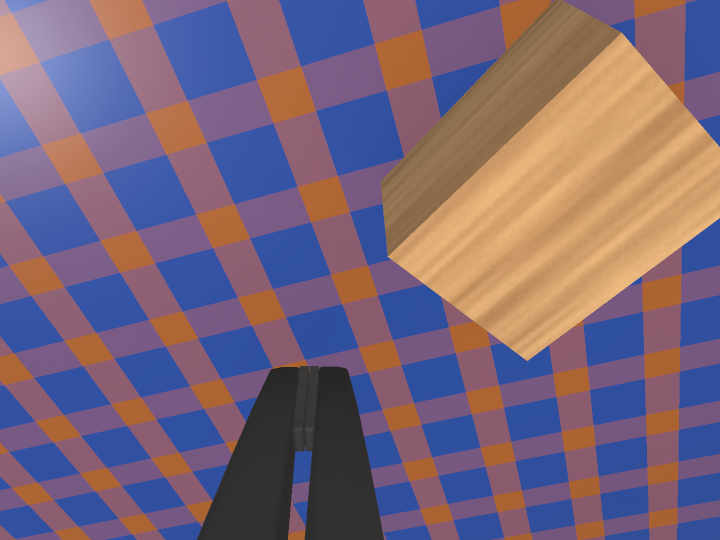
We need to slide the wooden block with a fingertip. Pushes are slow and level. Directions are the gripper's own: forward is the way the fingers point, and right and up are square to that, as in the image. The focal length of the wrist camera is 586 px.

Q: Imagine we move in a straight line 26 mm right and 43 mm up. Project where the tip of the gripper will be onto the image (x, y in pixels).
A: (447, 191)

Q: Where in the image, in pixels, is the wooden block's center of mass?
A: (541, 185)

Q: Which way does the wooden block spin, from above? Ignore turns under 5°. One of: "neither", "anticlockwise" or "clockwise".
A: clockwise
